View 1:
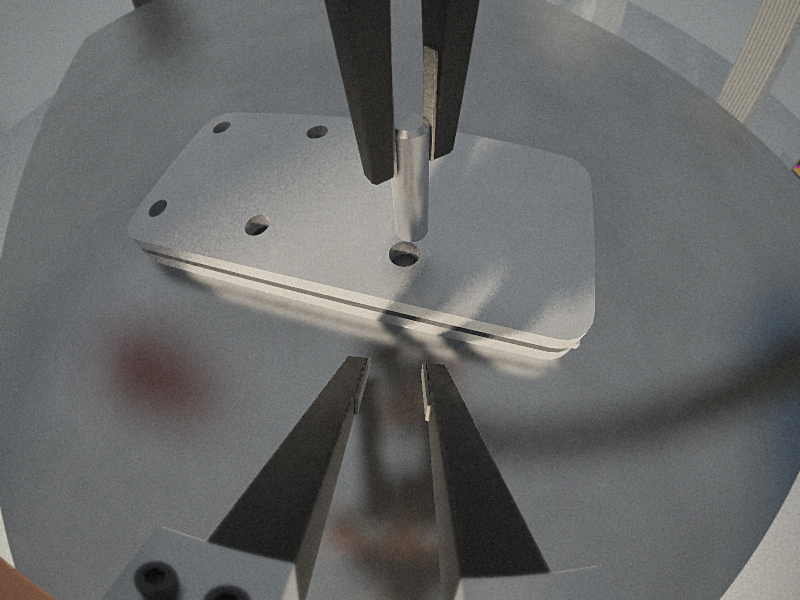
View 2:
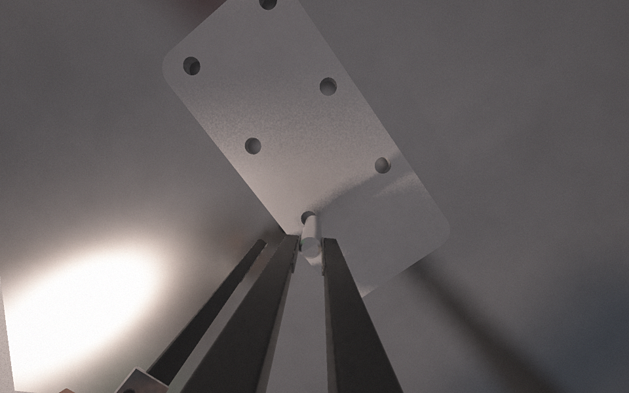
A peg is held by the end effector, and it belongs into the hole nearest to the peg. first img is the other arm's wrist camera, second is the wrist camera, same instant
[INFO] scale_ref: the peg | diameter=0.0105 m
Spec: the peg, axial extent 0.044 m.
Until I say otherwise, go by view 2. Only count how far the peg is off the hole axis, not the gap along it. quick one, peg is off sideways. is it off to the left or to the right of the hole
to the right

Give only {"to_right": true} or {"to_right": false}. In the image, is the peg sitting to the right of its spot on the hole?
{"to_right": true}
